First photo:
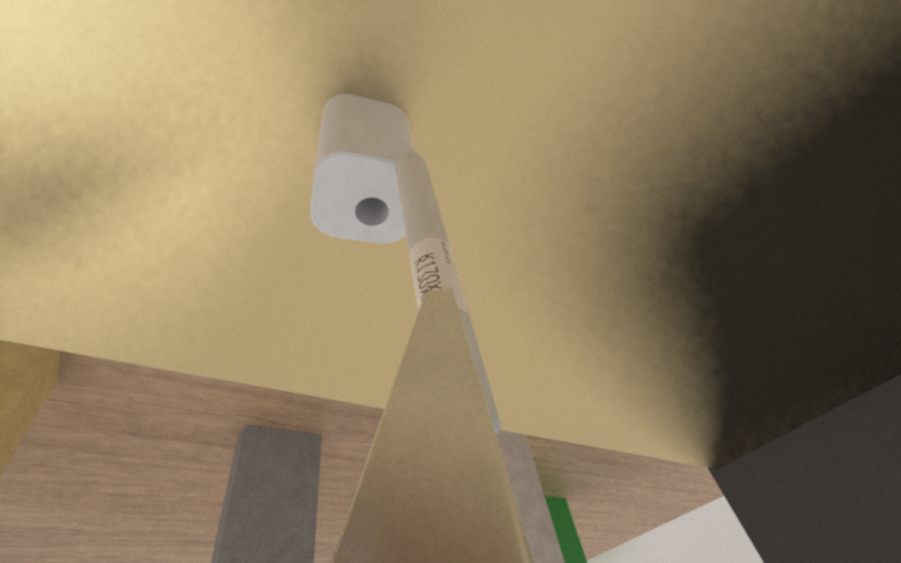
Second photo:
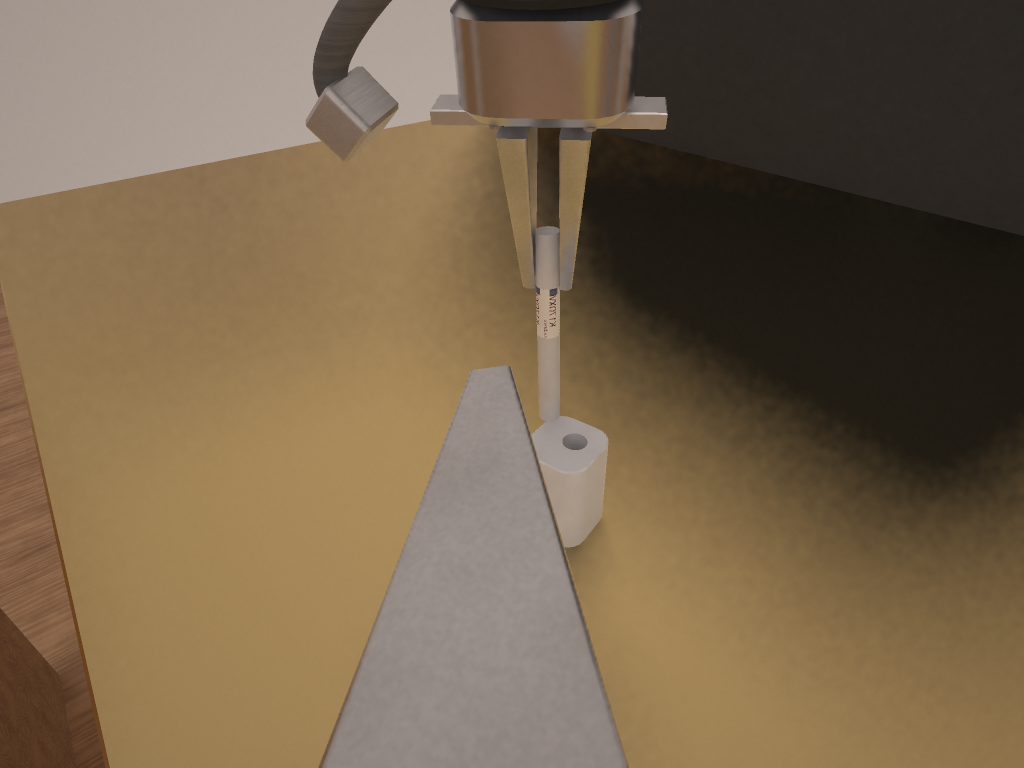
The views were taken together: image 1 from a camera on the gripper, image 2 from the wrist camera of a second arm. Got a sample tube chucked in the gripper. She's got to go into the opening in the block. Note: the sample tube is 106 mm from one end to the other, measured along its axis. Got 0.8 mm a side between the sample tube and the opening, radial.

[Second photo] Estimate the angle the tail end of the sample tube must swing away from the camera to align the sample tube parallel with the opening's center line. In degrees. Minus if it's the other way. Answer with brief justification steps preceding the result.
If it were straight, the sample tube would be seen about 51° from end-on
It's seen about 52° from end-on
Its tail end leans 52 - 51 = 1° away from the camera, so its tip points toward the camera
Answer: -1
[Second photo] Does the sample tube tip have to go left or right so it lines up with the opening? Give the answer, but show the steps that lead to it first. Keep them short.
Tip at [549, 416], opening at [574, 441]
Gap along the axis ≈ 0.3 mm
Pushed straight in, it lands at [549, 416]
Its miss has a component of 26.2 px left
Scale that way ≈ 1.87 px/mm
Offset = 26.2 / 1.87 = 14.0 mm
Answer: right
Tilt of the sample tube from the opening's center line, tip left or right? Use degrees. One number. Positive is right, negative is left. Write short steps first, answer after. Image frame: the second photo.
Tip at [549, 416]
50 mm back along its center line: [548, 337]
If it were straight, that would be at [550, 338]
The difference has a component of 2.0 px left
At about 1.99 px/mm, that's 2.0 / 1.99 = 1.0 mm
Its tail end leans asin(1.0 / 50) = 1° that way, so its tip points right
Answer: 1
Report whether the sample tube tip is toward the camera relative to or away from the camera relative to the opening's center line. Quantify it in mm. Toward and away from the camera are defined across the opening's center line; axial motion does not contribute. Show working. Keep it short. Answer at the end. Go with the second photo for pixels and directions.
The second photo: tip at [549, 416], opening at [574, 441]
The first photo: tip at [410, 165], opening at [372, 212]
Let g be the gap along the axis, d the offset away from the second photo's camera, and s the offset to the right in the second photo
s ≈ -14.0 mm
In the second photo it looks 13.2 mm out along the axis: 0.75 g + 0.66 d + 0.02 s = 13.2
In the first photo it looks 14.5 mm across the axis (right is positive): 0.95 d + 0.33 s = 14.5
Solving: g = 0.3 mm, d = 20.1 mm
Answer: away, 20.1 mm
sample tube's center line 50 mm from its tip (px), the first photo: [429, 248]
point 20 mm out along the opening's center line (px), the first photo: [373, 243]
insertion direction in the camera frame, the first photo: [-0.15, -0.68, 0.72]
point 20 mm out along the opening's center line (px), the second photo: [576, 411]
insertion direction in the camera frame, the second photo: [0.03, 0.81, 0.59]
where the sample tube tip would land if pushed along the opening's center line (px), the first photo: [410, 165]
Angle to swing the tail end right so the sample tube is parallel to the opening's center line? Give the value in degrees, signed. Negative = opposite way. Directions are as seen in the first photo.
-1
